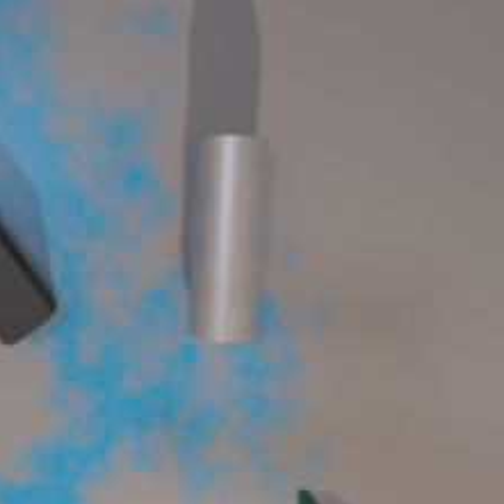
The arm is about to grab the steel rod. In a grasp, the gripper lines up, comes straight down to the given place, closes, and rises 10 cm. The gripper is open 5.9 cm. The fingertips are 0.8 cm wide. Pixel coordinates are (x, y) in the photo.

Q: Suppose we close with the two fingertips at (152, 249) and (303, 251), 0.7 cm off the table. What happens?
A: It's held firmly, and lifts cleanly.
